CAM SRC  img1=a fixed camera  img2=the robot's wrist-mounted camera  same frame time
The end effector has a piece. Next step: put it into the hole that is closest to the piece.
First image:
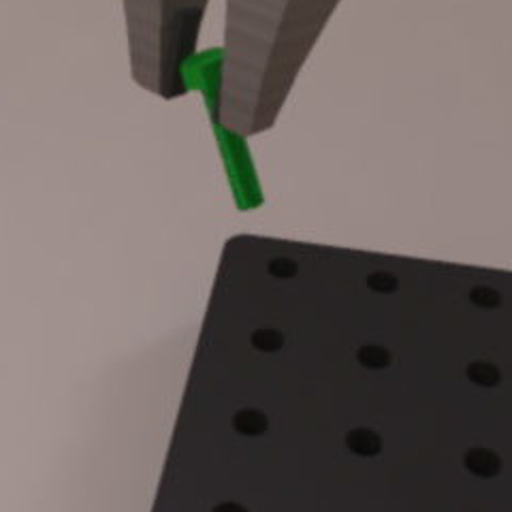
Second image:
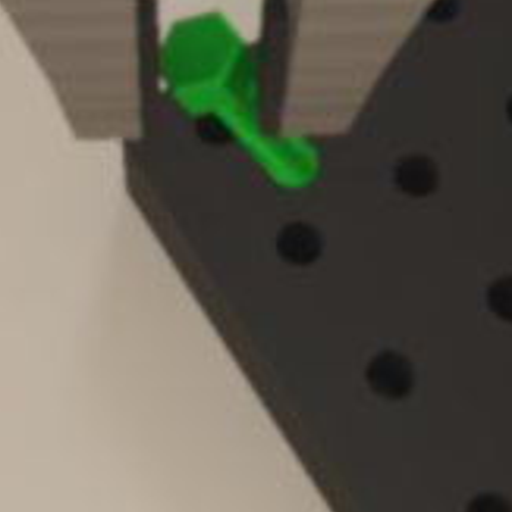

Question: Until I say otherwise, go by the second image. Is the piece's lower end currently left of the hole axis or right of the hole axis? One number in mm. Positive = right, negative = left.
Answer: -2.5
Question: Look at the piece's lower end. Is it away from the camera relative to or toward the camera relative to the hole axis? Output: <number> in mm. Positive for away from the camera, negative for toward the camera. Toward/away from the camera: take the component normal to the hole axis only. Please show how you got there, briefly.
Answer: The second image: tip at (296, 165), hole at (299, 243)
The first image: tip at (250, 204), hole at (267, 339)
Let g be the gap along the axis, d the offset away from the second image's camera, and s the offset to the right in the second image
s ≈ -2.5 mm
In the second image it looks 7.7 mm out along the axis: 0.36 g + 0.93 d + 0.02 s = 7.7
In the first image it looks 21.4 mm out along the axis: 0.72 g + 0.42 d - 0.55 s = 21.4
Solving: g = 29.6 mm, d = -3.1 mm
Final answer: -3.1
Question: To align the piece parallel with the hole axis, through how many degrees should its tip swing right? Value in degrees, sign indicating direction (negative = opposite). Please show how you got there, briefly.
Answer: Tip at (296, 165)
20 mm back along its center line: (222, 81)
If it were straight, that would be at (316, 76)
The difference has a component of 90.3 px left
At about 11.03 px/mm, that's 90.3 / 11.03 = 8.2 mm
Its rear end leans asin(8.2 / 20) = 24° that way, so its tip points right
Final answer: -24
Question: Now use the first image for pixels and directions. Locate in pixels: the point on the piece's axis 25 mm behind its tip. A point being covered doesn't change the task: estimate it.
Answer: (207, 62)
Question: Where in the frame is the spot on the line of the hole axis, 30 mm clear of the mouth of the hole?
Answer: (275, 205)
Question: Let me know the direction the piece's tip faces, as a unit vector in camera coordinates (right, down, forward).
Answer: [0.30, 0.92, 0.24]
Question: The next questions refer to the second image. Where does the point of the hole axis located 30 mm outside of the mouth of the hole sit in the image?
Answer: (326, 144)
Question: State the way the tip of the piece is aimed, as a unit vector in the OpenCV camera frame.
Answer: [0.43, 0.44, 0.79]
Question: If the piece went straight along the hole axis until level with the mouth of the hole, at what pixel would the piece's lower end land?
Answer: (274, 261)
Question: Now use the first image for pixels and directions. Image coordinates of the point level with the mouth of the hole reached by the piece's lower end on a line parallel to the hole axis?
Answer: (244, 337)
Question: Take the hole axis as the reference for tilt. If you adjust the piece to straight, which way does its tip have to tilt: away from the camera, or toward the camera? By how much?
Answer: Away from the camera, 17 degrees
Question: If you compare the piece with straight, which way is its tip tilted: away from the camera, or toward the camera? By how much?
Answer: Toward the camera, 17 degrees
